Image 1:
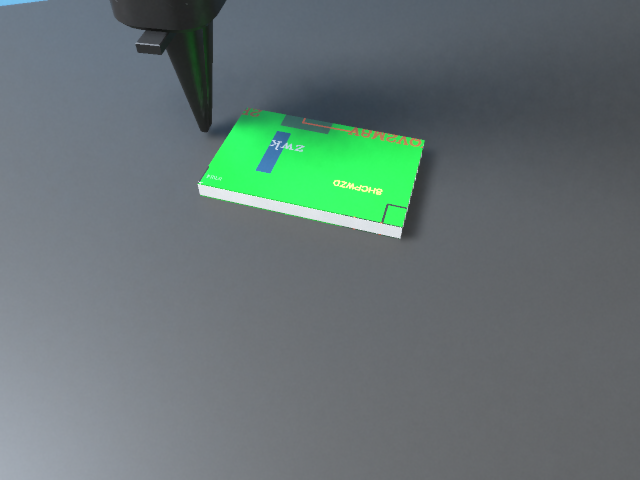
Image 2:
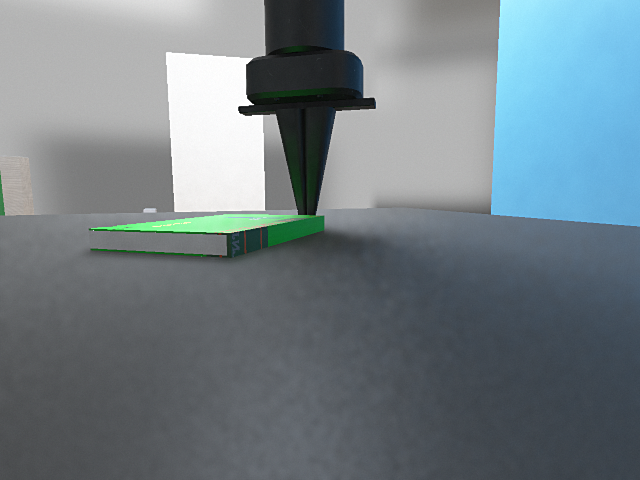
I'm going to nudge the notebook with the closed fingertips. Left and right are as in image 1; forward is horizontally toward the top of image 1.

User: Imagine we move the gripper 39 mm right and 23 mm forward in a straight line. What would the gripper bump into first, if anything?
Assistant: The notebook
